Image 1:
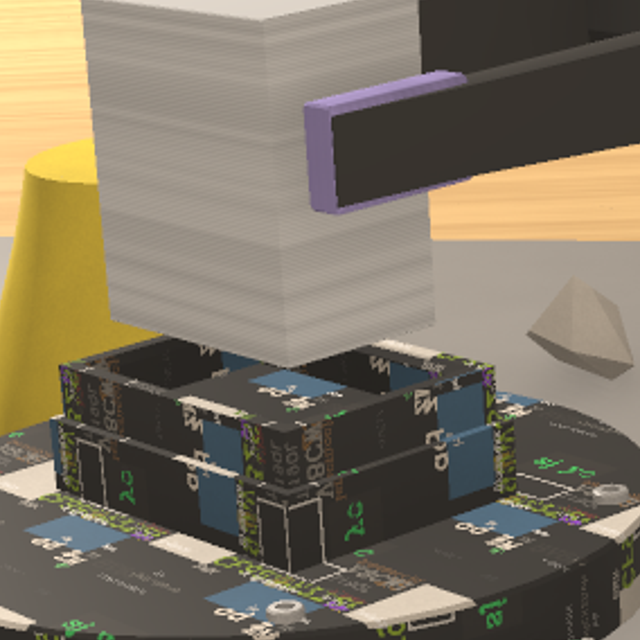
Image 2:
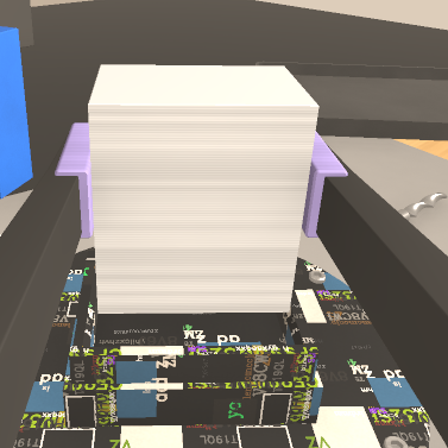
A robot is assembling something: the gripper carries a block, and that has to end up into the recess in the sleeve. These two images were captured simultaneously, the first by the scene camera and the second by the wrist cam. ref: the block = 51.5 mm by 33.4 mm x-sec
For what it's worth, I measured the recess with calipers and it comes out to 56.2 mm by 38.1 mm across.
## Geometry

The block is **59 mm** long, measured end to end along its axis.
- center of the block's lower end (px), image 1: [270, 322]
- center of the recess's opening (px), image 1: [271, 365]
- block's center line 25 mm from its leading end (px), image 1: [259, 185]
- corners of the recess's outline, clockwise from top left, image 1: [95, 363], [257, 317], [455, 367], [288, 419]
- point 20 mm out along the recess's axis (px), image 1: [263, 257]
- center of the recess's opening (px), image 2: [188, 295]
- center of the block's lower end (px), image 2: [189, 275]
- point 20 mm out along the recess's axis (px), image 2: [191, 239]
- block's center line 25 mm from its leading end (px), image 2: [193, 201]
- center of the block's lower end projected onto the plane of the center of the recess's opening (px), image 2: [189, 296]
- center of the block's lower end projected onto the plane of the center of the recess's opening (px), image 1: [273, 364]
